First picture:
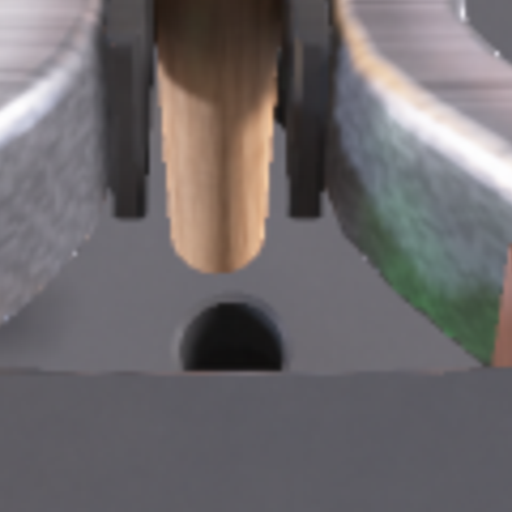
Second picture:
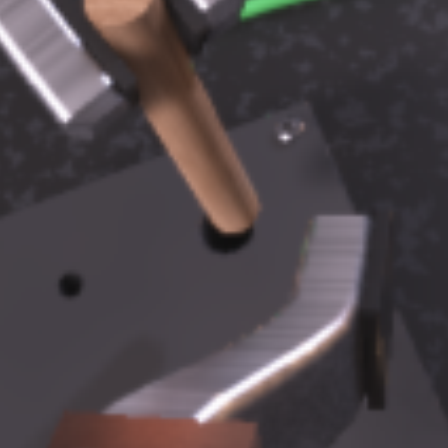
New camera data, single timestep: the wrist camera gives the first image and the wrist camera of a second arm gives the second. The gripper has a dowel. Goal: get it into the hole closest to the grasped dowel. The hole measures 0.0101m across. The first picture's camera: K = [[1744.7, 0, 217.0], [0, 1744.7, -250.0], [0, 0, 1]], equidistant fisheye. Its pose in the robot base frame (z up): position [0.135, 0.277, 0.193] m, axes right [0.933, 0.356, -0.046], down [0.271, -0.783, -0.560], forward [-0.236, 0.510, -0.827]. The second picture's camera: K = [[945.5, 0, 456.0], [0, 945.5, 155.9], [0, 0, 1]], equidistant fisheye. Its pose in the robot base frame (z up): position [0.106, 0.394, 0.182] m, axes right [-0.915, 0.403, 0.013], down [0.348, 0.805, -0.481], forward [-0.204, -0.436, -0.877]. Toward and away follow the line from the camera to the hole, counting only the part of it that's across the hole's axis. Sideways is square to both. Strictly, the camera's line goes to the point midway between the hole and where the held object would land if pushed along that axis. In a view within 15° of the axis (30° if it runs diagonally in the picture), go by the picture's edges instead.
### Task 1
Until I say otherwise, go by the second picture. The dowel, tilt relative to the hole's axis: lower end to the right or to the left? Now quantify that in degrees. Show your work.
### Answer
Lower end at [234, 208]
50 mm back along its center line: [141, 37]
If it were straight, that would be at [156, 25]
The difference has a component of 18.3 px to the left
At about 8.4 px/mm, that's 18.3 / 8.4 = 2.2 mm
Its top leans asin(2.2 / 50) = 3° that way, so its lower end points to the right
Answer: Right, 3 deg

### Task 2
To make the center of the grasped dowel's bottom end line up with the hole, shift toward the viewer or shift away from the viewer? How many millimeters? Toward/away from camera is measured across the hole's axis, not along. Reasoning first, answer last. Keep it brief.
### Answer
The second picture: lower end at [234, 208], hole at [226, 225]
The first picture: lower end at [217, 229], hole at [231, 349]
Let g be the gap along the axis, d the offset away from the second picture's camera, and s the offset to the right in the second picture
s ≈ 2.5 mm
In the second picture it looks 1.9 mm out along the axis: 0.46 g + 0.89 d - 0.01 s = 1.9
In the first picture it looks 10.8 mm out along the axis: 0.25 g - 0.88 d + 0.4 s = 10.8
Solving: g = 16.6 mm, d = -6.4 mm
Answer: Away, 6.4 mm

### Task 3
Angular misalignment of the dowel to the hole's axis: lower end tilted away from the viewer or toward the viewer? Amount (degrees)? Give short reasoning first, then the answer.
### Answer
Lower end at [234, 208]
50 mm back along its center line: [141, 37]
If it were straight, that would be at [156, 25]
The difference has a component of 5.0 px toward the viewer
At about 6.43 px/mm, that's 5.0 / 6.43 = 0.8 mm
Its top leans asin(0.8 / 50) = 1° that way, so its lower end points away from the viewer
Answer: Away, 1 deg

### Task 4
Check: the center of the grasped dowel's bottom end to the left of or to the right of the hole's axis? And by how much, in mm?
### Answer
Right, 2.5 mm
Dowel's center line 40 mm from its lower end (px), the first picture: [217, 42]
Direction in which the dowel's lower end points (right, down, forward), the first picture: [0.00, 0.56, 0.83]
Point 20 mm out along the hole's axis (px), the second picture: [202, 174]
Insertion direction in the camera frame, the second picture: [-0.01, 0.48, 0.88]
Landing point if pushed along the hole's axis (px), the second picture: [252, 248]
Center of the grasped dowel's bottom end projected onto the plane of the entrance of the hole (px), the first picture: [225, 282]
